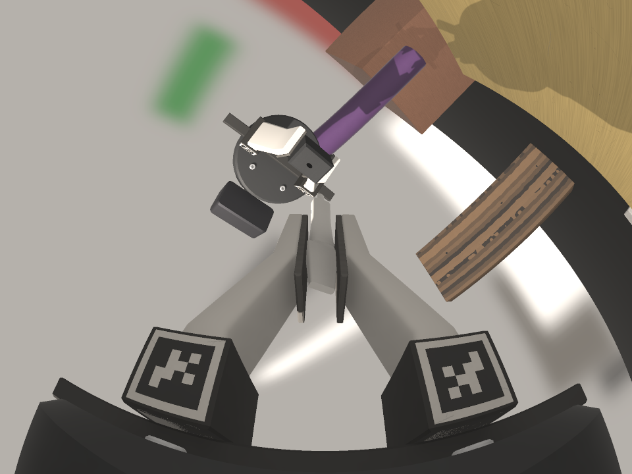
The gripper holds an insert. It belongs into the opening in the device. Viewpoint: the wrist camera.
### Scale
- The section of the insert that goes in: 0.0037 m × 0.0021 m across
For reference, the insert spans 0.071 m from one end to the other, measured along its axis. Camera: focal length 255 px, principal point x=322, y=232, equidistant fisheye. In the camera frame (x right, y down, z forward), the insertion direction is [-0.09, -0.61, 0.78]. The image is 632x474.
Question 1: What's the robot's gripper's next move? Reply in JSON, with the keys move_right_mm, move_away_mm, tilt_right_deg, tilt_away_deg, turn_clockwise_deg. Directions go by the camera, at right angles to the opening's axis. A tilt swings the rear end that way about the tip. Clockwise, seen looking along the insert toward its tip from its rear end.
{"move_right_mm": -3.4, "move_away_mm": -6.2, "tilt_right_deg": 4, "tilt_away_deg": 10, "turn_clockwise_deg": 18}

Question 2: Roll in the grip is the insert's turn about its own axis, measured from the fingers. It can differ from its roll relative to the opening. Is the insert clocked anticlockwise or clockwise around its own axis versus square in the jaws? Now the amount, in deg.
Hard to tell from this view: probably between 59 deg clockwise and 18 deg clockwise. I'd look again from closer, or from another side.
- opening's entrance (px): x=309, y=165
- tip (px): x=320, y=195
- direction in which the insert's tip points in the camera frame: [-0.01, -0.48, 0.88]
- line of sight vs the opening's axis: 23 deg
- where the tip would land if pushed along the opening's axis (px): x=316, y=174
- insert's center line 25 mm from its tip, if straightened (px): x=325, y=224
